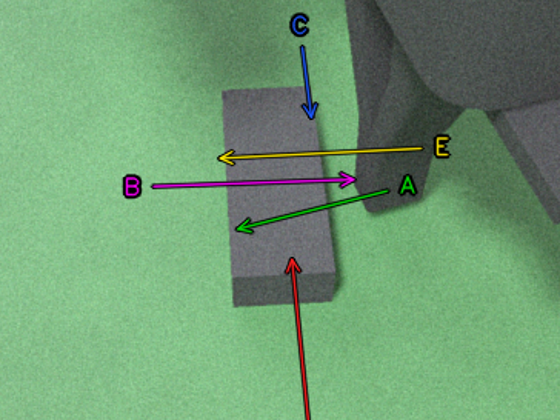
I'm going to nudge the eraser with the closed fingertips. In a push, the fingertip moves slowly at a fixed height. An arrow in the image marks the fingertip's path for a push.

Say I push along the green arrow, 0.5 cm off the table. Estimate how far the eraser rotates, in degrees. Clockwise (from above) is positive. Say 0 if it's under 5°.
34
